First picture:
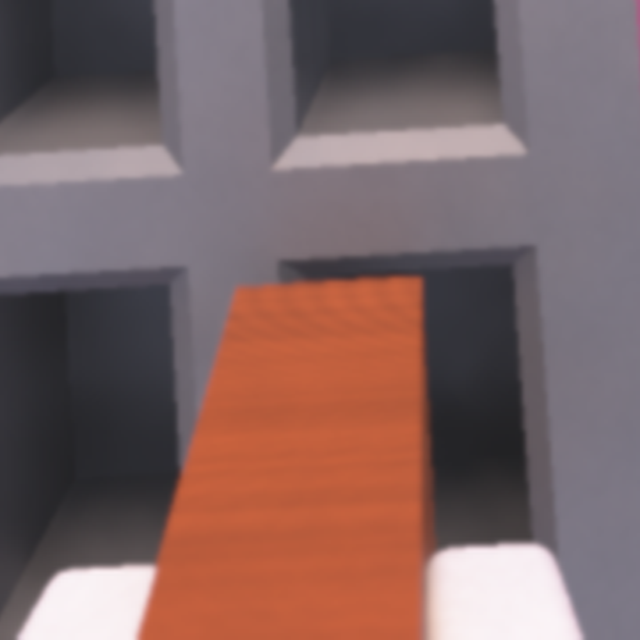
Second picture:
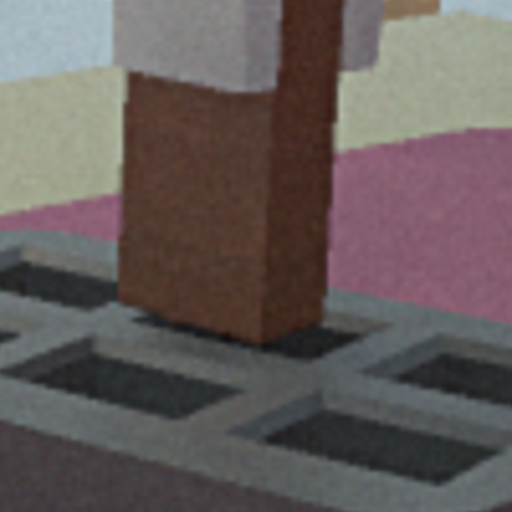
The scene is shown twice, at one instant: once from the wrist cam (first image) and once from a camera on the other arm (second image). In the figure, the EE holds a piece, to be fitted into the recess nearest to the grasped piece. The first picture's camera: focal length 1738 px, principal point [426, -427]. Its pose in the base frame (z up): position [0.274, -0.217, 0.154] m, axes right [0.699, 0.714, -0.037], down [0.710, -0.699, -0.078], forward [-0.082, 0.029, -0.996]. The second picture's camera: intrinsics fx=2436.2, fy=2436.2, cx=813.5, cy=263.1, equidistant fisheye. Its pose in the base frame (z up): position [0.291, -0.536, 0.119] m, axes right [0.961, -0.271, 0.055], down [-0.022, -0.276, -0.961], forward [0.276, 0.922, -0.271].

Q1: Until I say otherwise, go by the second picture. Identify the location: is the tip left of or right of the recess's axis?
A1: Left
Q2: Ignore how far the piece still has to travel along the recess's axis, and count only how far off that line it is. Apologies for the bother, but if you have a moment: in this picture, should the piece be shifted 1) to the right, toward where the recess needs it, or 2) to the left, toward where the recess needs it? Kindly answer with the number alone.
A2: 1
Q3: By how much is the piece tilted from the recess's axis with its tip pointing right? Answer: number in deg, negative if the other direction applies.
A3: -3.1
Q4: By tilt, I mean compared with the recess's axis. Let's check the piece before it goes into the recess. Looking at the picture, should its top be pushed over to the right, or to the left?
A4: Left
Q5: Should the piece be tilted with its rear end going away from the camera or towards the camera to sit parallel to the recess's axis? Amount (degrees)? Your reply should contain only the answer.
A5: Towards, 0.3°
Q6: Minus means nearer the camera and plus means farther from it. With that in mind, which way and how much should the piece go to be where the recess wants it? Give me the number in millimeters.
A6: +3.0 mm
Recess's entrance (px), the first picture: [419, 457]
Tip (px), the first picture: [337, 444]
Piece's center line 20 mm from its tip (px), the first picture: [320, 607]
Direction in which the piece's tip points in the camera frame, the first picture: [0.00, 0.04, 1.00]
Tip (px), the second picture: [220, 314]
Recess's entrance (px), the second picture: [261, 322]
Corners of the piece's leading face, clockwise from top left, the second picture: [116, 305], [183, 285], [325, 323], [260, 345]
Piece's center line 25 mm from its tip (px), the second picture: [230, 107]
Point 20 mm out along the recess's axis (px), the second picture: [260, 159]
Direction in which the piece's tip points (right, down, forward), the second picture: [-0.11, 0.96, 0.25]
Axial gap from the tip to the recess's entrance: 2.0 mm
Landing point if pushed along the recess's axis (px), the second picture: [220, 330]
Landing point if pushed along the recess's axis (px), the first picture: [339, 431]
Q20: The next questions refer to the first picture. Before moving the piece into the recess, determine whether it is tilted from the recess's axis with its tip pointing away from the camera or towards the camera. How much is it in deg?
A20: Towards, 1.7°
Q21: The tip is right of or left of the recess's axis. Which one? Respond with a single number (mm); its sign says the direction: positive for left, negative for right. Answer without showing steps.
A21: +5.7
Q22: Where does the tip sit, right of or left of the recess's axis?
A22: Left
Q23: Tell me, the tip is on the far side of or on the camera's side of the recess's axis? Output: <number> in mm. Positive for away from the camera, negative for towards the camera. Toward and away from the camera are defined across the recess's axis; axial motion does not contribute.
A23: -0.8
